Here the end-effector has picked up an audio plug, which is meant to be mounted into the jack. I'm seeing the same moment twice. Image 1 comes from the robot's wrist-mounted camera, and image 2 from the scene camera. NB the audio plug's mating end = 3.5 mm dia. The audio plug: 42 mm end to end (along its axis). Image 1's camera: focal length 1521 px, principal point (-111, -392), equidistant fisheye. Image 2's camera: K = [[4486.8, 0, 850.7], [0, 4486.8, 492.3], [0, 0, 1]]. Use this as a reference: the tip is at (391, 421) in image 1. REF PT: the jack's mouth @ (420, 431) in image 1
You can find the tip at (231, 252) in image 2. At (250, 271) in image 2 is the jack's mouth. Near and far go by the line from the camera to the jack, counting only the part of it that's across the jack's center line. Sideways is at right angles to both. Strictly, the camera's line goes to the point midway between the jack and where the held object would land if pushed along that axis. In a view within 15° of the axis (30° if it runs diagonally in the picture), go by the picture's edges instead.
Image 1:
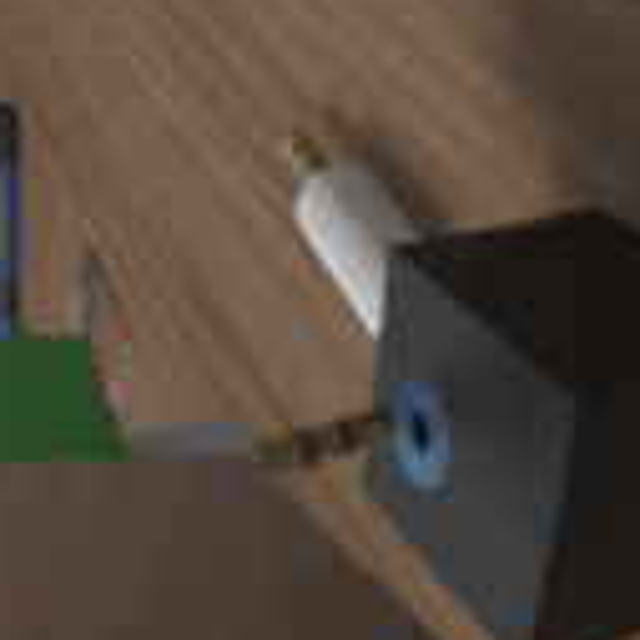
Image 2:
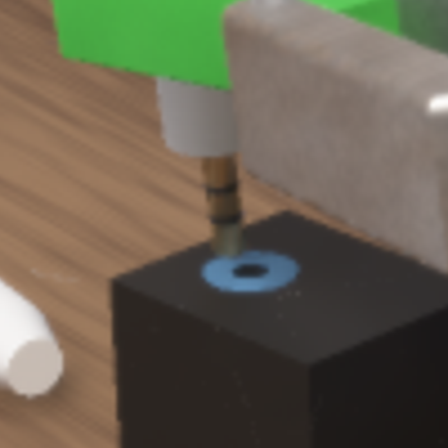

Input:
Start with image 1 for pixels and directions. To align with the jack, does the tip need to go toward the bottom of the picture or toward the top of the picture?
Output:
Down

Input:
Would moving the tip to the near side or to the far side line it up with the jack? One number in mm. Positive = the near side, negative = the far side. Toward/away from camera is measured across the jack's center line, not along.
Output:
2.3

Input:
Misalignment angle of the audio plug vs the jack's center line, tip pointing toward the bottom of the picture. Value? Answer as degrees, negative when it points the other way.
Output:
-6

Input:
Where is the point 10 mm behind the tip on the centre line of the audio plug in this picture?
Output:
(282, 454)

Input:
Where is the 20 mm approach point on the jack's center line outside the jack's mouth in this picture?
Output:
(194, 474)

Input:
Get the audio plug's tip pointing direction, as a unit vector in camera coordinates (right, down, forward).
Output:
[0.98, -0.11, 0.16]

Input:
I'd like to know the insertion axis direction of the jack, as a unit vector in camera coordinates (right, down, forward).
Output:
[0.99, 0.00, 0.16]

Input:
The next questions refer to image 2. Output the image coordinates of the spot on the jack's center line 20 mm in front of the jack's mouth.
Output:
(242, 92)

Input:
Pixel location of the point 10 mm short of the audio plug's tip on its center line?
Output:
(219, 168)

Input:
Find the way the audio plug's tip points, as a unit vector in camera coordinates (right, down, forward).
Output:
[0.05, 0.84, 0.54]

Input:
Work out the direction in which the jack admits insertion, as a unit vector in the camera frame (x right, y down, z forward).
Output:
[-0.02, 0.89, 0.46]

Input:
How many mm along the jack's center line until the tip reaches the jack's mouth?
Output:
1.3 mm

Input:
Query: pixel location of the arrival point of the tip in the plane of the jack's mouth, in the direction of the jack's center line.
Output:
(232, 264)

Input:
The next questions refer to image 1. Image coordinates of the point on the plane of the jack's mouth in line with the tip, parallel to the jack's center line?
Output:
(405, 418)

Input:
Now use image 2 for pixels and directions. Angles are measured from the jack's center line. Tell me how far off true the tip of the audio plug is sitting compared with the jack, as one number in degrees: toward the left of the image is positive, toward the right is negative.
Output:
-5°

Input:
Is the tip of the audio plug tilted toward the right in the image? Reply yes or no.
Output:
yes
